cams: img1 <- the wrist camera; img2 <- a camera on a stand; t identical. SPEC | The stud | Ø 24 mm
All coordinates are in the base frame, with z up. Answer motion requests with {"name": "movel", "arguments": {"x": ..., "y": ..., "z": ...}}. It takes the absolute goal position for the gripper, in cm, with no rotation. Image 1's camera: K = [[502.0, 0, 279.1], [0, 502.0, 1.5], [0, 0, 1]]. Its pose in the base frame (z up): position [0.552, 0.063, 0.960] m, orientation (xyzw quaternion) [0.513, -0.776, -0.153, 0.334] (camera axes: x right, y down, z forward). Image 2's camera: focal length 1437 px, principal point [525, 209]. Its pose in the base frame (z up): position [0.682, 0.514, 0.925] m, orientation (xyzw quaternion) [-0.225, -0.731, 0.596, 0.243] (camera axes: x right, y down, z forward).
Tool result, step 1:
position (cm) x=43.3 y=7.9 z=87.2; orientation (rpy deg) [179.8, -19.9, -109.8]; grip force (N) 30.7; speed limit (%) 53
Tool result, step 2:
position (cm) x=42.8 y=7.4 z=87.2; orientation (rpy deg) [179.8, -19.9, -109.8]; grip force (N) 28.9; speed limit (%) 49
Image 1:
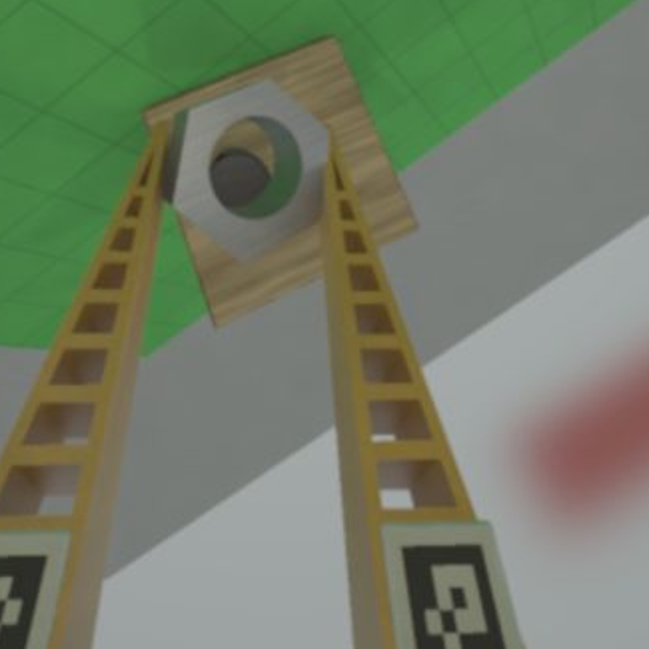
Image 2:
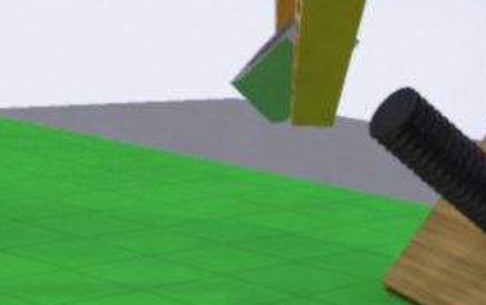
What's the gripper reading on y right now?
7.4 cm
